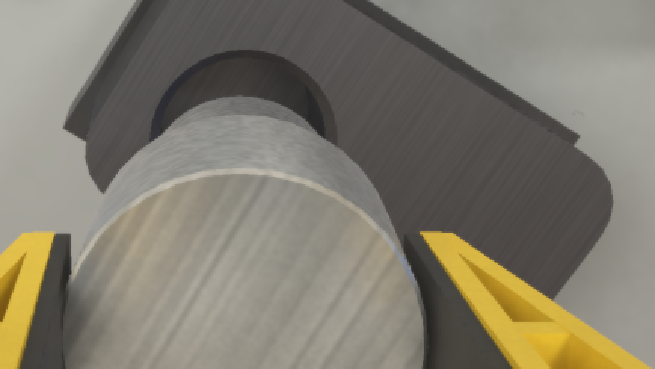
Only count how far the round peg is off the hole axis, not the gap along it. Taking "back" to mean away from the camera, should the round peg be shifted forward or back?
back
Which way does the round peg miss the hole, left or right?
left
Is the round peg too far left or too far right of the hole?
left
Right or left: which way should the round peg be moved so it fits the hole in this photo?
right
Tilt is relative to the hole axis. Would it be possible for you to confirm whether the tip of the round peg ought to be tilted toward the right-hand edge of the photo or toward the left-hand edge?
It ought to be tilted toward the left-hand edge.
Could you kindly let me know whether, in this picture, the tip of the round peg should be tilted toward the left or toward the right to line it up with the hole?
The tip should be tilted toward the left.
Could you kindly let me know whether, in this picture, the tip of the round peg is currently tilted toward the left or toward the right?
The tip is tilted toward the right.
